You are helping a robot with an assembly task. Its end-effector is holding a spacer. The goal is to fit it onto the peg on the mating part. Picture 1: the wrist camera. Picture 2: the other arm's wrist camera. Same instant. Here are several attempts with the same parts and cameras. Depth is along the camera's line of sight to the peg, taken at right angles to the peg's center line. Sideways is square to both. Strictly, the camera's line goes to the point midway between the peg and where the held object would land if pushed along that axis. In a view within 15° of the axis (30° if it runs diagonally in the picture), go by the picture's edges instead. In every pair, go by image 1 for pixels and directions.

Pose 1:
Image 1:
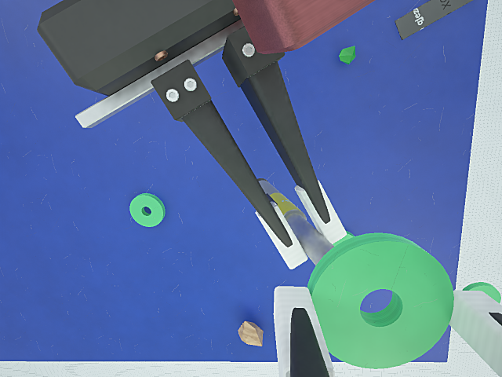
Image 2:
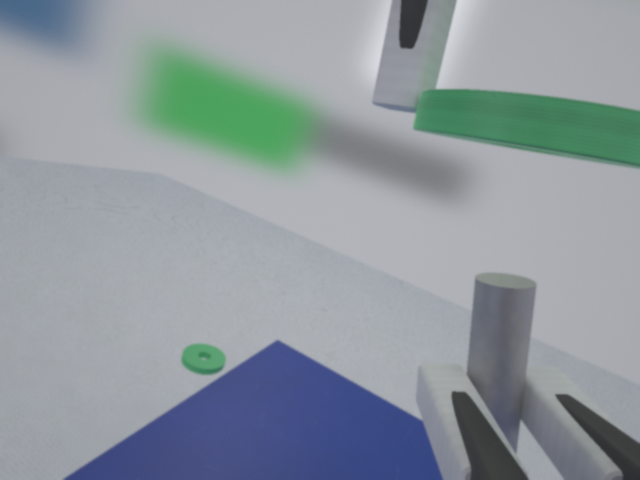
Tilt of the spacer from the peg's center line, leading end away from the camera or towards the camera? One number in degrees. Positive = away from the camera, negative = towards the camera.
8
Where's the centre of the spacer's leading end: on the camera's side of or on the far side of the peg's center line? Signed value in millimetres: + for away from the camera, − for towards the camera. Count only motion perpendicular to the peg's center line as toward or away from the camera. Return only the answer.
-4.7
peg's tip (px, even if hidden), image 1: (336, 268)
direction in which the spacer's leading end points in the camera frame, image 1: [0.02, -0.21, 0.98]

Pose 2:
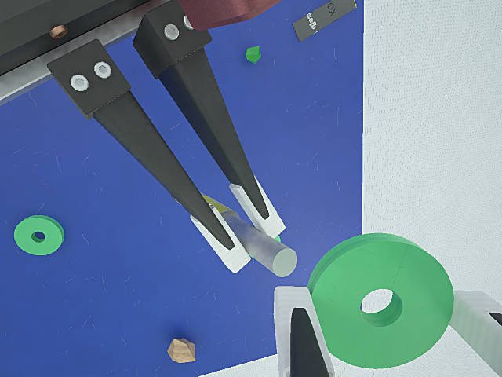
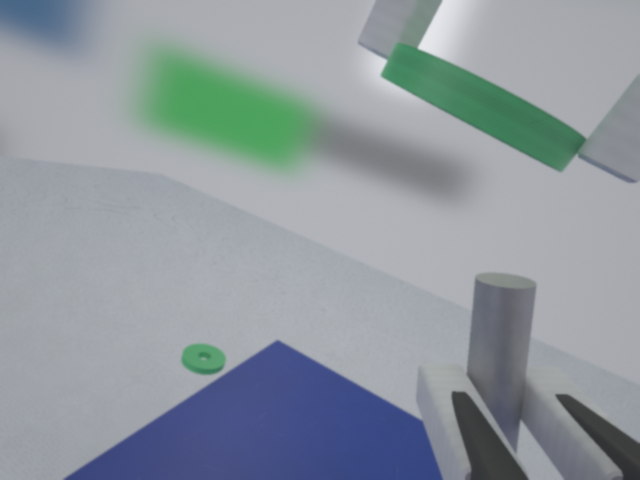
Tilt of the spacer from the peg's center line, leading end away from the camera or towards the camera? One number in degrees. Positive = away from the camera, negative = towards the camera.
24
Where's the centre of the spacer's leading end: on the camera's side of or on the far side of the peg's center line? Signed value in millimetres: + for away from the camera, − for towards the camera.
8.5
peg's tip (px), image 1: (285, 262)
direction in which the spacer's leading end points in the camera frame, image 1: [0.02, -0.21, 0.98]

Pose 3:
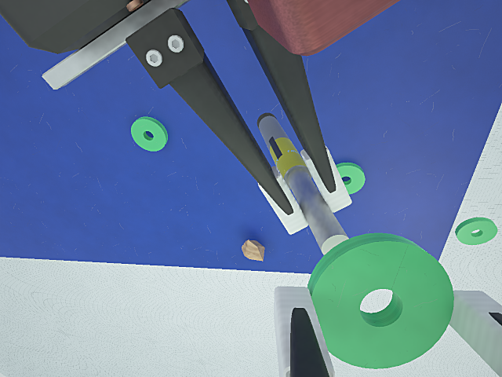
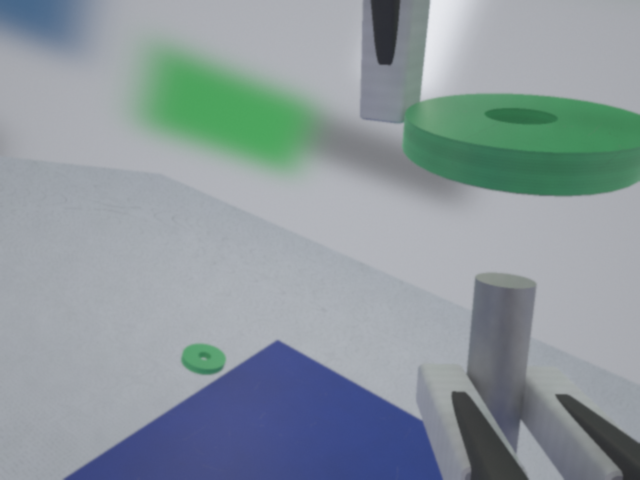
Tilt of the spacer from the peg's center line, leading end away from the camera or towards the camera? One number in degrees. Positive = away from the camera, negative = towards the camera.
21
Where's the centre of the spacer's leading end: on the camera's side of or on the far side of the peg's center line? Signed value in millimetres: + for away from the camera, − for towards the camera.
-2.6
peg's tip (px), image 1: (335, 246)
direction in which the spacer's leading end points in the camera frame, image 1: [0.02, -0.21, 0.98]
